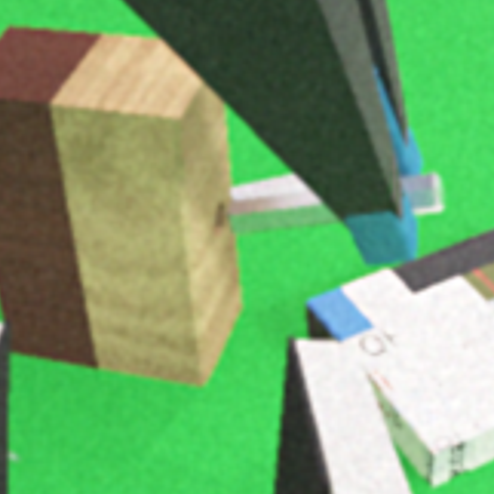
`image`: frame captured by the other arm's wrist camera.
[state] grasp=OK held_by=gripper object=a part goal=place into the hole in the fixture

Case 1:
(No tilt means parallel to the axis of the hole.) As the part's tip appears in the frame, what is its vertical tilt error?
Tip tilted down

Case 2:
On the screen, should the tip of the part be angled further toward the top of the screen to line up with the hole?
Yes

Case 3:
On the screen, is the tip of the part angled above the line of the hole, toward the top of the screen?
No

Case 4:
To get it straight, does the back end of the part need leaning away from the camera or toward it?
Away from the camera
